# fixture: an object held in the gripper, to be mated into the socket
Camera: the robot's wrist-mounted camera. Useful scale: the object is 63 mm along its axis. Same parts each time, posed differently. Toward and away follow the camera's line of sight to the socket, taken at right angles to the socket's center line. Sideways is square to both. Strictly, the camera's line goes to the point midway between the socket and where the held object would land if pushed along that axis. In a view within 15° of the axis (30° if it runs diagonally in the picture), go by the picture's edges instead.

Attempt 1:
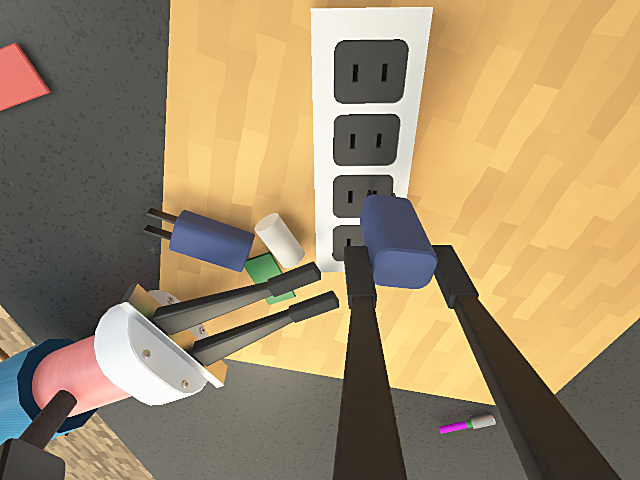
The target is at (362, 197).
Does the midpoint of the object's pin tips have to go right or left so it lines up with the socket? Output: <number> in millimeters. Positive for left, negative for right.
9

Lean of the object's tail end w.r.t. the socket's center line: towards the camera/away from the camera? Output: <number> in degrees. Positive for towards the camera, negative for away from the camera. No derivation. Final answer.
0

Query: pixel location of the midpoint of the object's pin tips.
(379, 196)

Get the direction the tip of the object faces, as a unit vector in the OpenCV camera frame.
[0.00, -0.55, 0.83]

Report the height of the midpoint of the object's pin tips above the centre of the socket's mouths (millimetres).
0

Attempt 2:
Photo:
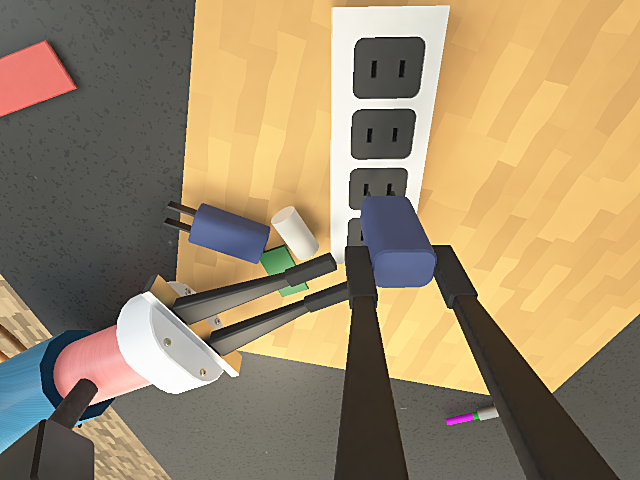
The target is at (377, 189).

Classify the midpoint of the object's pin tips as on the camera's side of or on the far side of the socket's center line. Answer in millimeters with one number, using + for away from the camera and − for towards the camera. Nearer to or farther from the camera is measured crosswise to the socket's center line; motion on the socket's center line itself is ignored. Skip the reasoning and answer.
0

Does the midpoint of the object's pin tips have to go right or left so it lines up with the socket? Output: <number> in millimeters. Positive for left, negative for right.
0

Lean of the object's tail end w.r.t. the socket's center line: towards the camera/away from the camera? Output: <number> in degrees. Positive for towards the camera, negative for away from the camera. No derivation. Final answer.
0

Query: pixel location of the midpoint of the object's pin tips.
(379, 196)

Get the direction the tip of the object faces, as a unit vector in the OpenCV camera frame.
[0.00, -0.55, 0.83]

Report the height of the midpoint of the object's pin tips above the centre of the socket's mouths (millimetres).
8

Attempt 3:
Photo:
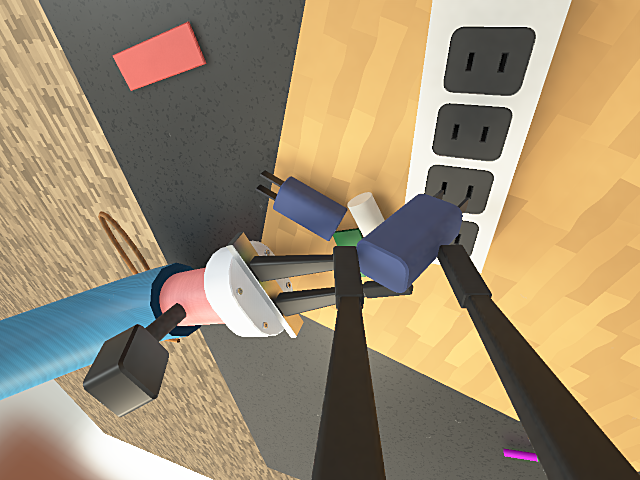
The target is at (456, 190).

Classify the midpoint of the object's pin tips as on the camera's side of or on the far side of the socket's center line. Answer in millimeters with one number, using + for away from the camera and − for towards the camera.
-1

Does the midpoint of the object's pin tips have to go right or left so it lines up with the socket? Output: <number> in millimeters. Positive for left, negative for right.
-1

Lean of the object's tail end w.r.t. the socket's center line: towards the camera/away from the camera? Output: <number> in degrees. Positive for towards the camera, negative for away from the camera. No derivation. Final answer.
-1

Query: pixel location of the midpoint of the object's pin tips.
(453, 199)

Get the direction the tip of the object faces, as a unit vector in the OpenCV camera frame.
[0.67, -0.49, 0.55]

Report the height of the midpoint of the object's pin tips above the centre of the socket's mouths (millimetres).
13

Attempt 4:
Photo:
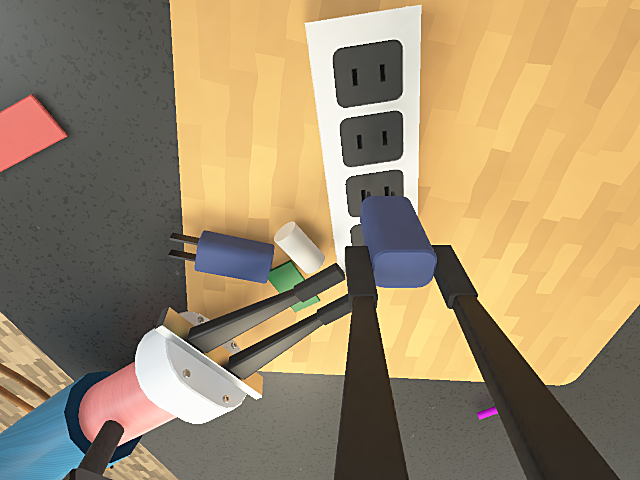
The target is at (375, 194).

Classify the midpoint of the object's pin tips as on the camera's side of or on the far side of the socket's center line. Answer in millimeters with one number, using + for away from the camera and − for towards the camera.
-1

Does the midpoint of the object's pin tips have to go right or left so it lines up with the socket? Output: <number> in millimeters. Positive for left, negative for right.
2

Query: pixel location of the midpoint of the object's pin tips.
(379, 196)

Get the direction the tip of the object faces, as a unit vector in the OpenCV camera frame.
[0.00, -0.55, 0.83]

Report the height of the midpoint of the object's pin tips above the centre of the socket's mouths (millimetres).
6

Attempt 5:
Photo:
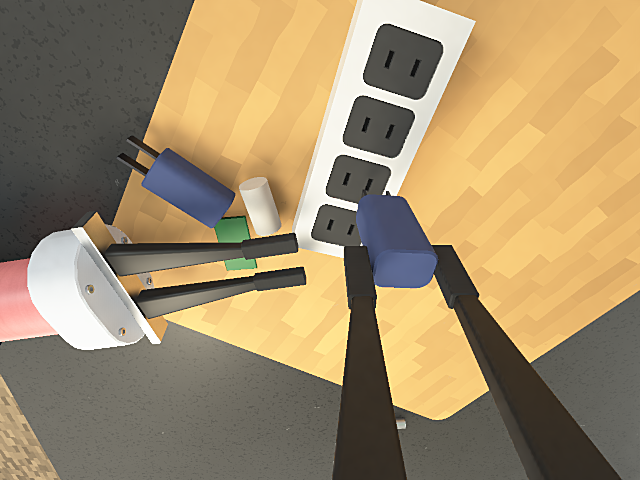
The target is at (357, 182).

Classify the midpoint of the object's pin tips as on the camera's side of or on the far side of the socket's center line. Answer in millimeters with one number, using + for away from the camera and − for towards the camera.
6

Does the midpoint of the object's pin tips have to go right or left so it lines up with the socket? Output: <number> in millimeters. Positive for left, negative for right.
6

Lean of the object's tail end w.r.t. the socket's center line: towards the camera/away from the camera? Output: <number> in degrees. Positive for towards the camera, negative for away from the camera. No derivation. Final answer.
-1

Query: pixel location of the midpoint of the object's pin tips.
(374, 195)

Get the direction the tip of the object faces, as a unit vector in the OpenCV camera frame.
[-0.06, -0.56, 0.82]

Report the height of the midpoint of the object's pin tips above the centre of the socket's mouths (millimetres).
8

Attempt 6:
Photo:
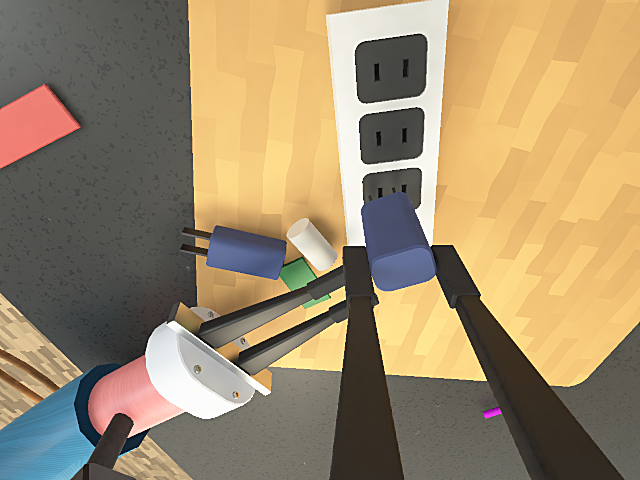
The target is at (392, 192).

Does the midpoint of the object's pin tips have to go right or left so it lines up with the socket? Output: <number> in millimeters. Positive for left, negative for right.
-5

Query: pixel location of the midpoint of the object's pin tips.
(382, 196)

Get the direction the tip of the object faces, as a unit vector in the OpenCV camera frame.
[0.03, -0.55, 0.83]

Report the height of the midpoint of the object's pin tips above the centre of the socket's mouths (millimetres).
3

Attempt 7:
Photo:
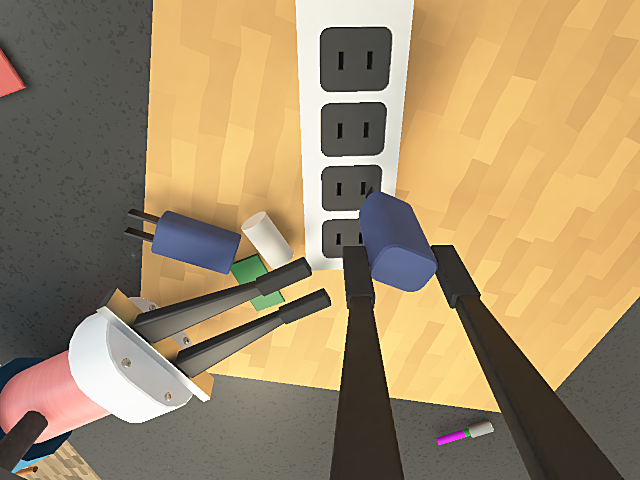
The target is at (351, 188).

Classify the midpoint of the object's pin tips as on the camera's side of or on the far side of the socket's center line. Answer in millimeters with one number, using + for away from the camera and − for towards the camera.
10

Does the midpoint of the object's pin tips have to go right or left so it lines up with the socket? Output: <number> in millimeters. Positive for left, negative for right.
12

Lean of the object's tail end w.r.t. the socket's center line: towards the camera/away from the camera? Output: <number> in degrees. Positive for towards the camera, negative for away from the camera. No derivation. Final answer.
-2

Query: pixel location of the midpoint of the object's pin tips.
(379, 196)

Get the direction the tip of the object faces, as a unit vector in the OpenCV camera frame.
[0.00, -0.55, 0.83]

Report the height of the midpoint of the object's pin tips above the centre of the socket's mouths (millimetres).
1

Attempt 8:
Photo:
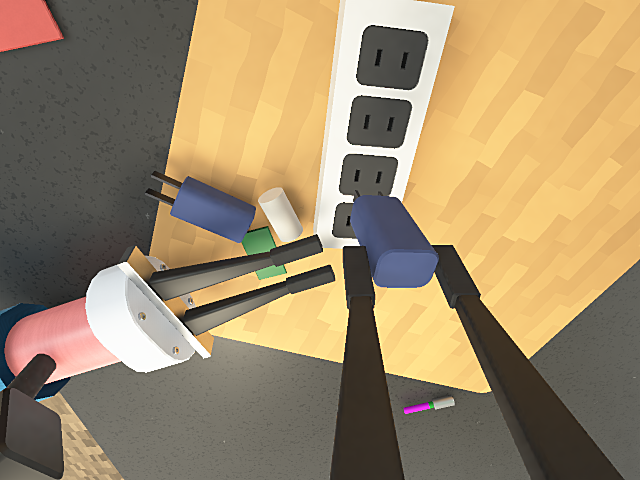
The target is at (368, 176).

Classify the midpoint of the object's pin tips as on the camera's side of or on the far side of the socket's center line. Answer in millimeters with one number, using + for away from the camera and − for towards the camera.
1

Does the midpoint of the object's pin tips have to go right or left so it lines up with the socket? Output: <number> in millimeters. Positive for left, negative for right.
-5

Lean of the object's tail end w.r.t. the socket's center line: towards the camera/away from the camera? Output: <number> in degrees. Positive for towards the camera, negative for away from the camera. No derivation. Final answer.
-2

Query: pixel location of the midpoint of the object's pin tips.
(366, 196)

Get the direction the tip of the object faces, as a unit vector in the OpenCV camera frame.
[-0.13, -0.56, 0.82]

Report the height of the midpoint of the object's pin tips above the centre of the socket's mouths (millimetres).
19
